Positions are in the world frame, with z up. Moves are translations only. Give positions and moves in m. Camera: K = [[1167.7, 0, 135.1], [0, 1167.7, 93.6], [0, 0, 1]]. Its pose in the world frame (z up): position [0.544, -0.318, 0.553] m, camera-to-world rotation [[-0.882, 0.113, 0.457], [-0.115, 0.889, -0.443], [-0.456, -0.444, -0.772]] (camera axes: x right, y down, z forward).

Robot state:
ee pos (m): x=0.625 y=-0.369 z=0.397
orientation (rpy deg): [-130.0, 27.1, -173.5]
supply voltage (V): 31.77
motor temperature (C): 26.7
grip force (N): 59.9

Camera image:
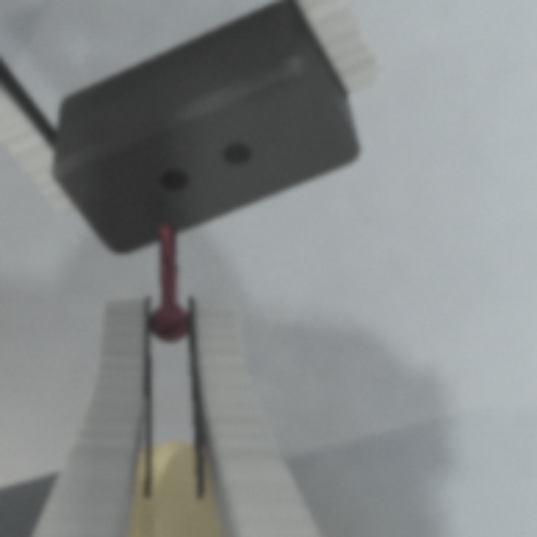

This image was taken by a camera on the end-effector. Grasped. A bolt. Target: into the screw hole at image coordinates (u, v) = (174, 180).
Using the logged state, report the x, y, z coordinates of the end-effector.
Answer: x=0.625 y=-0.369 z=0.397
